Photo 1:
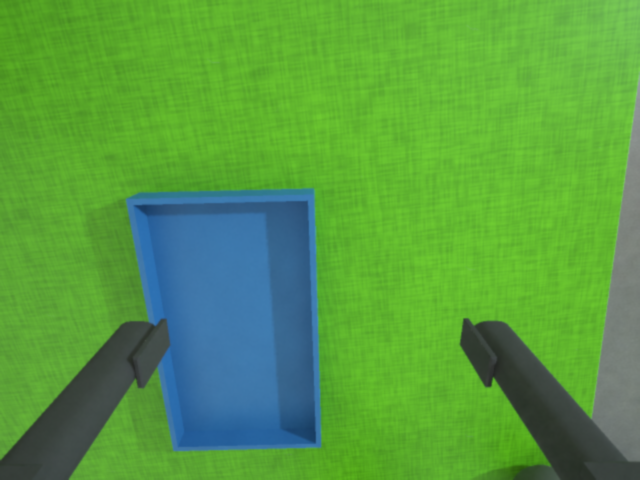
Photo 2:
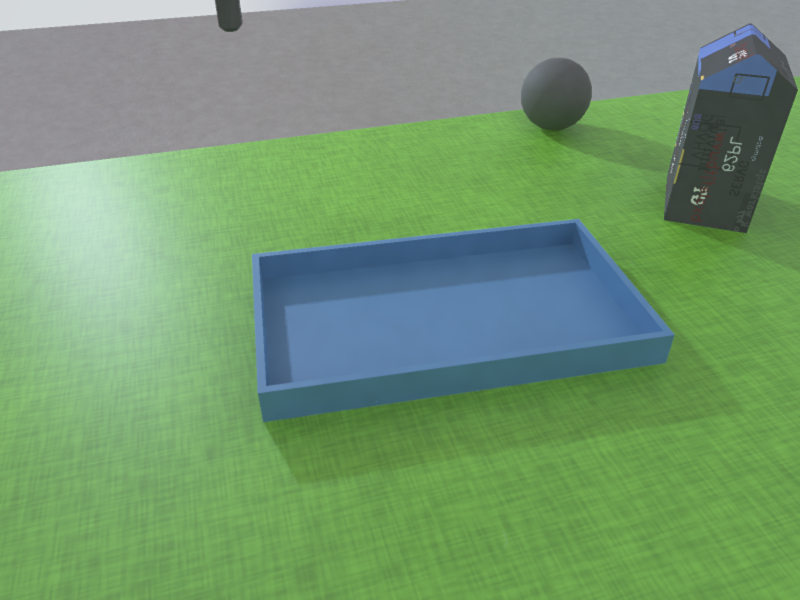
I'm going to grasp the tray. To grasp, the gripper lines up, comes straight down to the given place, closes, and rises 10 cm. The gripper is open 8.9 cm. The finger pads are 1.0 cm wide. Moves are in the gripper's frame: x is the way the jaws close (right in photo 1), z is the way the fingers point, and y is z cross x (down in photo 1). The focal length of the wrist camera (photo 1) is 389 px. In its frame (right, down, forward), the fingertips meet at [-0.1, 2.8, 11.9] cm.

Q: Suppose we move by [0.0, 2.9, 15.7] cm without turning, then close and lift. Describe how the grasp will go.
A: It's held firmly, and lifts cleanly.

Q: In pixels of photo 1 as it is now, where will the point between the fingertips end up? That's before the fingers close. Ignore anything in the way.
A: [315, 245]

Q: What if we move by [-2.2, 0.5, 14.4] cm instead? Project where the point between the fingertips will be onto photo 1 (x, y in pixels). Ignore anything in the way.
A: [283, 217]

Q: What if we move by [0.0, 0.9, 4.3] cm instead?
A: [315, 292]

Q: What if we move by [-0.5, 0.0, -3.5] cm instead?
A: [290, 418]
